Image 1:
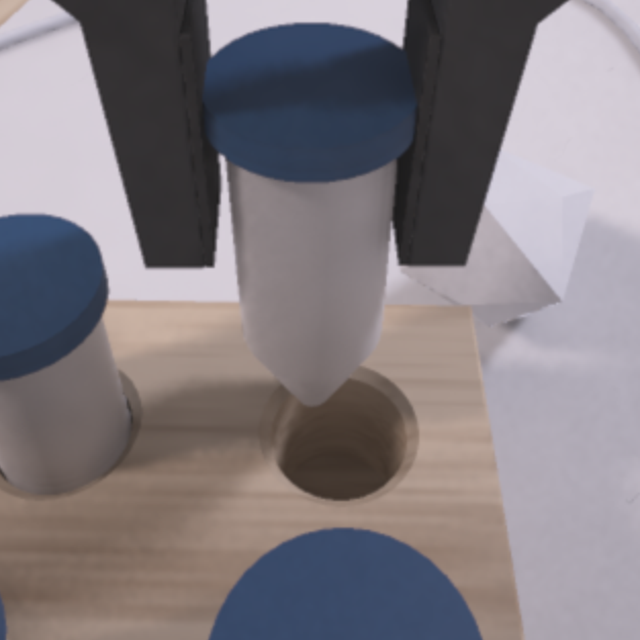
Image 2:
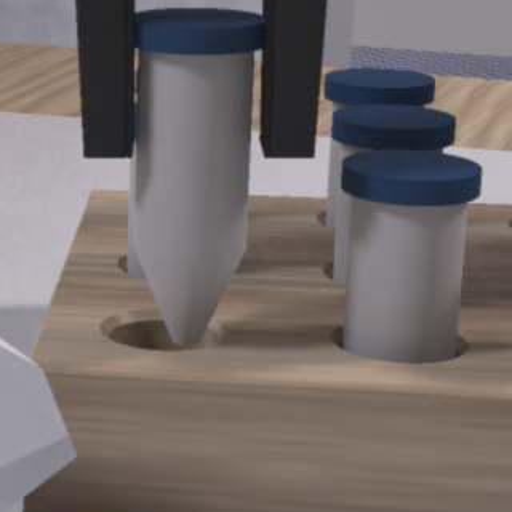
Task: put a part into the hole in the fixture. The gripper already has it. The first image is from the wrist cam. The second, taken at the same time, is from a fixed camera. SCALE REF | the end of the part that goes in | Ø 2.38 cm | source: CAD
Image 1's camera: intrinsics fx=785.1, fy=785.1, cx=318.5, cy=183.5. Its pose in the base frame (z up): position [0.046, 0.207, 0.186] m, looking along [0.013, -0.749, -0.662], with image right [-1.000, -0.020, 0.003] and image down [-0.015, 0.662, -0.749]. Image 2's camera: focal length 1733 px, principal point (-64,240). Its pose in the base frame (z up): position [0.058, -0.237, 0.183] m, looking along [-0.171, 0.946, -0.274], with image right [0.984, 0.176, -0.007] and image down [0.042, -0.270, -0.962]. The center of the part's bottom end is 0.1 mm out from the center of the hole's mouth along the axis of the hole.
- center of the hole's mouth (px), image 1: (338,429)
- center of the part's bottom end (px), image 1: (312,392)
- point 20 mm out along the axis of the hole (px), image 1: (341,363)
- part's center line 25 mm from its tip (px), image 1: (312,306)
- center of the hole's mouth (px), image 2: (165,329)
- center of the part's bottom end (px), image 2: (186,340)
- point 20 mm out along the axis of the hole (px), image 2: (167,242)
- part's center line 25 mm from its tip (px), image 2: (190,229)
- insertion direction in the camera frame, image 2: [0.01, 0.96, 0.27]
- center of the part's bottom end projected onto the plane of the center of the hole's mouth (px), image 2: (186,341)
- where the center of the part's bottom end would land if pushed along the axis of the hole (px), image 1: (312,392)

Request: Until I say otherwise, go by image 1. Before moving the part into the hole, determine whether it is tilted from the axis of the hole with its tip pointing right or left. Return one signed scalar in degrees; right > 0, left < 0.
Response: 0

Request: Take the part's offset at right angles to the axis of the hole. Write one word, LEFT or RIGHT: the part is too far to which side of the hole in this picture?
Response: LEFT

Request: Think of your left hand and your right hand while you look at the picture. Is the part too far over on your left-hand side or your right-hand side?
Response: It's too far over on the left-hand side.

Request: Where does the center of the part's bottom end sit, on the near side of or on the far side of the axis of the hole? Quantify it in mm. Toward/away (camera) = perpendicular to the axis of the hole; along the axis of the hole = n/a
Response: 8 mm to the far side

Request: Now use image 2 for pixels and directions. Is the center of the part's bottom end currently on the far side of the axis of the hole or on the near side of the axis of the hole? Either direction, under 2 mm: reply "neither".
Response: near side

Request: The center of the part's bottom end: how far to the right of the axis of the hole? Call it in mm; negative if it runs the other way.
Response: 5

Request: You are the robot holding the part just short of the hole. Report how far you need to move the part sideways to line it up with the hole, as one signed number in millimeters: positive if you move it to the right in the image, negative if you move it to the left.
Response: -5 mm
